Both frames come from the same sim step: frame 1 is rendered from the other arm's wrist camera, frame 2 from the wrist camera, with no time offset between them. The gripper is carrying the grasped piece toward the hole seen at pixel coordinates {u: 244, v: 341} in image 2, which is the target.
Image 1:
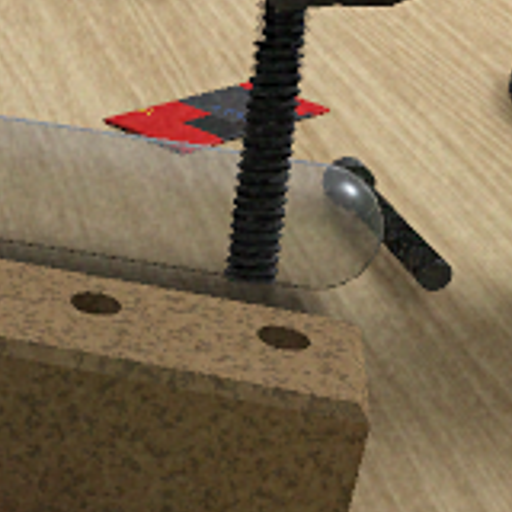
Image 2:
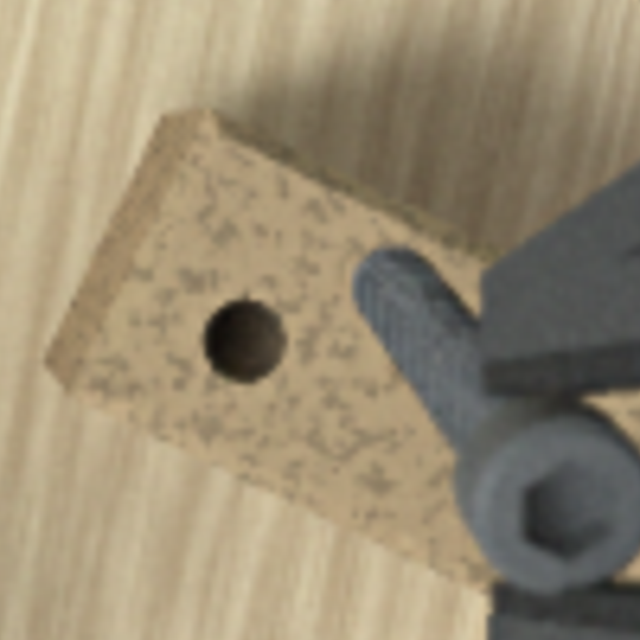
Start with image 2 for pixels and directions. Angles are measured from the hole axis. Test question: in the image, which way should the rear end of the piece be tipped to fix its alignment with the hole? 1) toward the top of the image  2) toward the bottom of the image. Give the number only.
1
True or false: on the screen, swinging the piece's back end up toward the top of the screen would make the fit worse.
False
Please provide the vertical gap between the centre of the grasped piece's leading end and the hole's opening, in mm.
8.4 mm
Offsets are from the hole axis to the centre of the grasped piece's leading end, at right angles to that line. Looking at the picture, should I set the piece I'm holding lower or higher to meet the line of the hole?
lower
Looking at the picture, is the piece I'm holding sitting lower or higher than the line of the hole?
higher
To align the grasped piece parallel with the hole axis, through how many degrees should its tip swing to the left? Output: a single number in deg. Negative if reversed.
+1.3
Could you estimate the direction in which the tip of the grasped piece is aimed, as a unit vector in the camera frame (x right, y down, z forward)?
[0.00, -0.29, 0.96]
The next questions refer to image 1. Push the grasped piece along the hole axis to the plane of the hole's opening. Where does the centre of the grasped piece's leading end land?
(233,359)
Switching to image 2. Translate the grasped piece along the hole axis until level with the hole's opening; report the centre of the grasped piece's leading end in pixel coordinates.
(361,276)
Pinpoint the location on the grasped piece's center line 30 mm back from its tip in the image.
(522,451)
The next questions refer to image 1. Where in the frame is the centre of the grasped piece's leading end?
(250,280)
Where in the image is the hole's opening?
(283,337)
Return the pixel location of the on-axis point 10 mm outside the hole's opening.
(303,245)
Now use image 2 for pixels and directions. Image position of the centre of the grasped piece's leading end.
(391,284)
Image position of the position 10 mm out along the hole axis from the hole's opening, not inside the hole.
(272,356)
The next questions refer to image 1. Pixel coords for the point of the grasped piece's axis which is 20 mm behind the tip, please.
(277,64)
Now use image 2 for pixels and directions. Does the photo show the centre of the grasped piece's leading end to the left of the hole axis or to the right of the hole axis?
right
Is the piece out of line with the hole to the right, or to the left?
right
